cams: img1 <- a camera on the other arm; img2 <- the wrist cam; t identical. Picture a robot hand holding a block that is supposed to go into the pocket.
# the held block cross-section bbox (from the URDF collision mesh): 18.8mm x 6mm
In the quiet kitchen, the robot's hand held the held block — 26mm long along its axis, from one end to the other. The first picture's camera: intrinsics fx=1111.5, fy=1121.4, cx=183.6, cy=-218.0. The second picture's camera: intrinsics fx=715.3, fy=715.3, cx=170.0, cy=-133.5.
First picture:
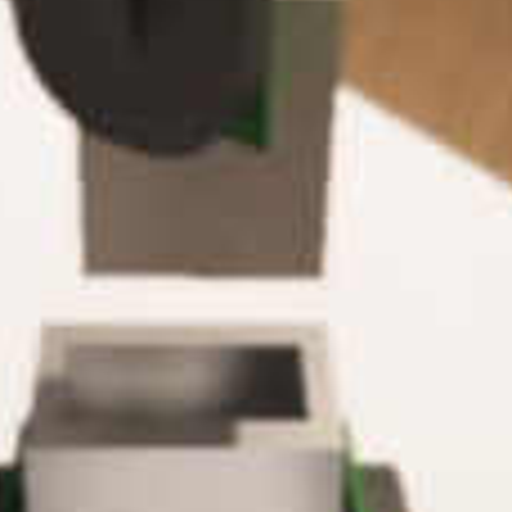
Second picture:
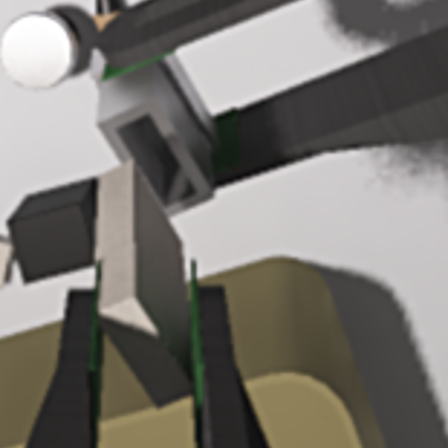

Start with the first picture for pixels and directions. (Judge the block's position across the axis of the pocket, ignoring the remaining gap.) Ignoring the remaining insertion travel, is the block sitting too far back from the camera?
Yes.

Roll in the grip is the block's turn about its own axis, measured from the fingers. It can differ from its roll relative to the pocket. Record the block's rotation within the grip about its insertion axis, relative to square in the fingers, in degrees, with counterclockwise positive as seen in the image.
+27°

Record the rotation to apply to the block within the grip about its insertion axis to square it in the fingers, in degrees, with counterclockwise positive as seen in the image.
-27°

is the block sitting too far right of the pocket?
yes
